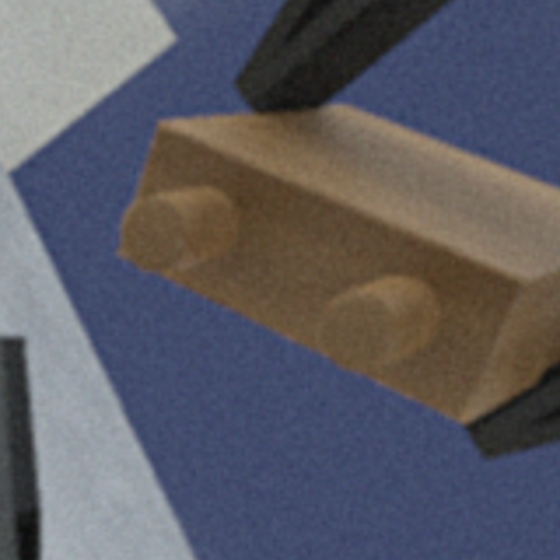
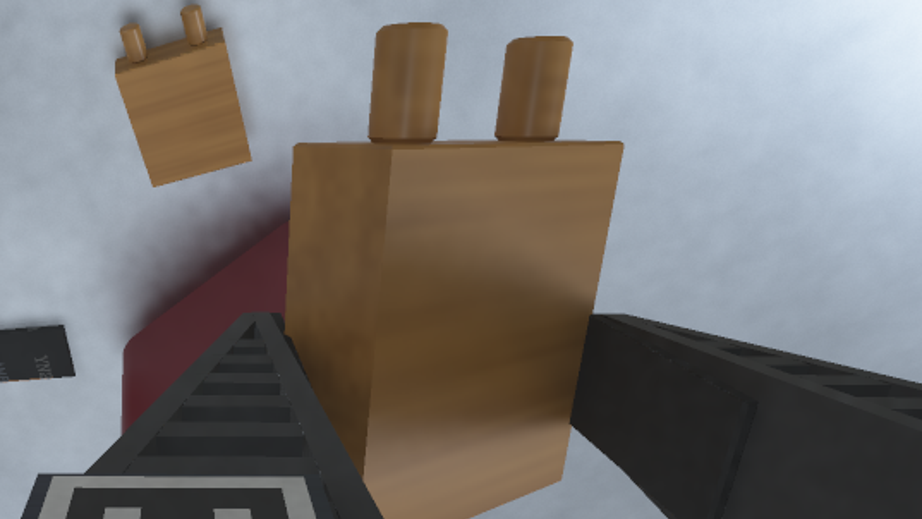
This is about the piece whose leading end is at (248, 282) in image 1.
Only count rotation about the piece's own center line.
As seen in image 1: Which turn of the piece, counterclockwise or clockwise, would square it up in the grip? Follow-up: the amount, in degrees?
clockwise, 31.9°

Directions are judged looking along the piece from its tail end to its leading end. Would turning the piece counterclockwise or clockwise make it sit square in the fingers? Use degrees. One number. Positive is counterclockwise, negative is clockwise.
31.9

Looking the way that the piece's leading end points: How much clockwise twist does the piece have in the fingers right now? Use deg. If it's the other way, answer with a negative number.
31.9

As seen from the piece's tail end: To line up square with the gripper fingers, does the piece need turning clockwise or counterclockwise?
counterclockwise
